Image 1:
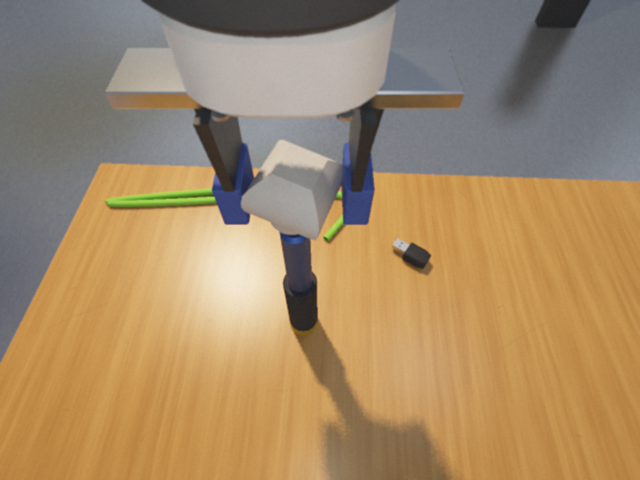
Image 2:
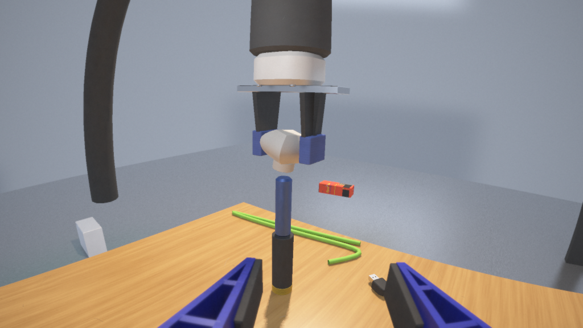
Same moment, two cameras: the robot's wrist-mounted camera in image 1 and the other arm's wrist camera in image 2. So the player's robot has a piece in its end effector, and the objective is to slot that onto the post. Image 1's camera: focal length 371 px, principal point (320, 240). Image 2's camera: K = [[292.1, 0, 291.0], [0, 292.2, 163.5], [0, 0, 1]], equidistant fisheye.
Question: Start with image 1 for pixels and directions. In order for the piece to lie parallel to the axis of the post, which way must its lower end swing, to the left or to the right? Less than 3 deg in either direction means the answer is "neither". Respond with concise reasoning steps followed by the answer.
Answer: Lower end at (289, 217)
30 mm back along its center line: (299, 173)
If it were straight, that would be at (284, 173)
The difference has a component of 14.4 px to the right
At about 2.49 px/mm, that's 14.4 / 2.49 = 5.8 mm
Its tail end leans asin(5.8 / 30) = 11° that way, so its lower end points to the left
Final answer: right
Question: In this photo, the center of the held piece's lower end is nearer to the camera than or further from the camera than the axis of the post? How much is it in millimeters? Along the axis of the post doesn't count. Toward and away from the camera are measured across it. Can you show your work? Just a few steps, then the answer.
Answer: Image 1: lower end at (289, 217), post at (294, 228)
Image 2: lower end at (282, 168), post at (283, 177)
Let g be the gap along the axis, d the offset away from image 1's camera, and s the offset to the right in image 1
s ≈ -1.7 mm
In image 1 it looks 5.3 mm out along the axis: 0.57 g + 0.82 d + 0.01 s = 5.3
In image 2 it looks 8.1 mm out along the axis: 0.96 g + 0.25 d - 0.13 s = 8.1
Solving: g = 8.0 mm, d = 1.0 mm
Final answer: further, 1.0 mm
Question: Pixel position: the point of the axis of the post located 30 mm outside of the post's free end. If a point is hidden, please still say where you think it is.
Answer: (290, 187)
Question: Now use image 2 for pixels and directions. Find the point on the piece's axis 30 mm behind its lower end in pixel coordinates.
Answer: (289, 137)
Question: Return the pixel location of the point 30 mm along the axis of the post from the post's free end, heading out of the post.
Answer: (284, 144)
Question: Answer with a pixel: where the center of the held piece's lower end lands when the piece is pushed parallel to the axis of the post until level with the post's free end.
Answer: (282, 176)
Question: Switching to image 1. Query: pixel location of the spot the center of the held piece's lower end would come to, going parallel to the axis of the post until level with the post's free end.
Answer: (290, 227)
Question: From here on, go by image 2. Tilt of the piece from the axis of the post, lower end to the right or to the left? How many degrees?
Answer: left, 9 deg
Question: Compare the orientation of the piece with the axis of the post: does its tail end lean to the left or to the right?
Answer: right
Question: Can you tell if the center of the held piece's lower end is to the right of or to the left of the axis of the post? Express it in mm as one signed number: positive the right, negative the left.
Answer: -1.1
